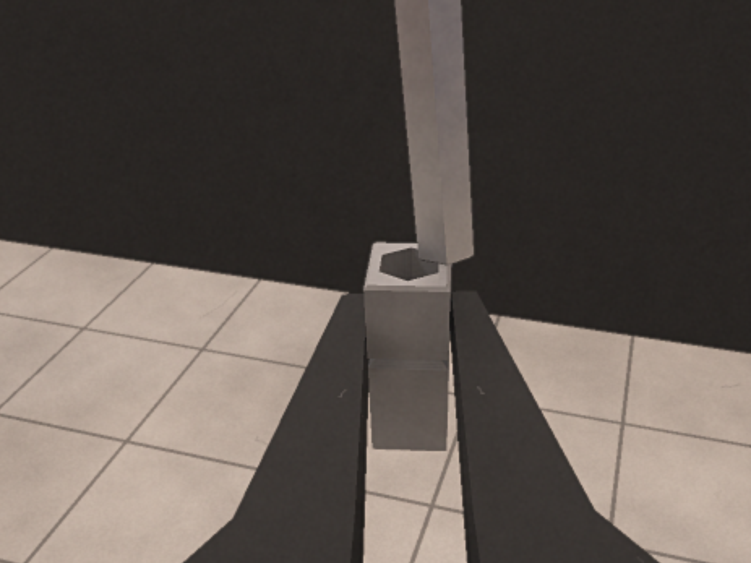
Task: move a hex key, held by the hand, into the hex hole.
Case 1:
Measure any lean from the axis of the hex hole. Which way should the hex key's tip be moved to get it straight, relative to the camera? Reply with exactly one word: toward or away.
away
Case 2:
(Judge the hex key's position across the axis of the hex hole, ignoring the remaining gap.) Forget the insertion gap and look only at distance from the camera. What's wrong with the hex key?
Too far from the camera.
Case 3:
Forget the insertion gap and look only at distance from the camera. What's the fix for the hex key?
Move it toward the camera.
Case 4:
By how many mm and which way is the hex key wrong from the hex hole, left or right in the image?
3.9 mm right
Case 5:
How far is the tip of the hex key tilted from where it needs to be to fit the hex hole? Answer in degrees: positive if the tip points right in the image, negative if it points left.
+4°
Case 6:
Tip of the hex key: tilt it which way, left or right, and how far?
4° to the left
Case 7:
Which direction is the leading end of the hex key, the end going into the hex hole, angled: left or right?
right
